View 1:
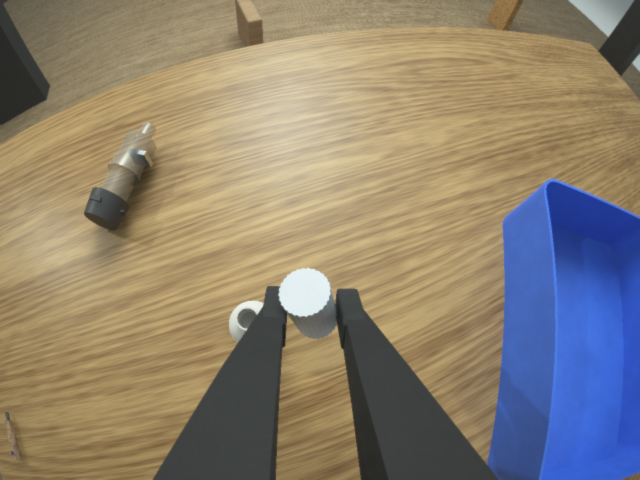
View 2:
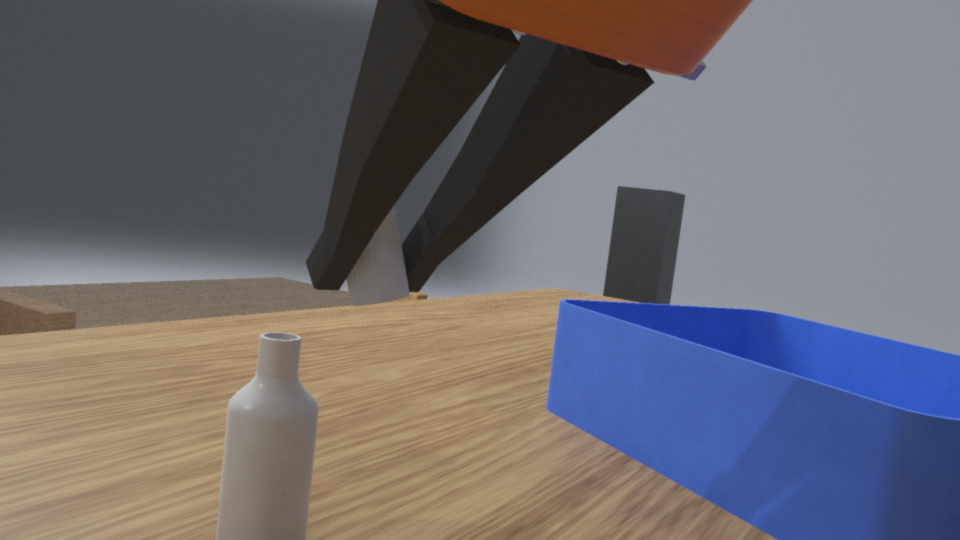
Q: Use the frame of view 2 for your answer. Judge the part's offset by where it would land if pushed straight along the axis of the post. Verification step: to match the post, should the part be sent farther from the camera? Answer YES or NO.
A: NO

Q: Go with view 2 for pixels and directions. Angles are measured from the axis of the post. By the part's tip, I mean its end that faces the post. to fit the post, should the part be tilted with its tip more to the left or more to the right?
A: left

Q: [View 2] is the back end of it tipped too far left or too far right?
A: left

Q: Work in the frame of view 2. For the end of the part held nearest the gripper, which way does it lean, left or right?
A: left

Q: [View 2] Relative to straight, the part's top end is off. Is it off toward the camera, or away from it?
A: away

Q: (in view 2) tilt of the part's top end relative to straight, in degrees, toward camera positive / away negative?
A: -3°

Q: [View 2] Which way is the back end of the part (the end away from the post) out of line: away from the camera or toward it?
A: Away from the camera

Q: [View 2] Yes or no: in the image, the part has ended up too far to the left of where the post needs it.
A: No
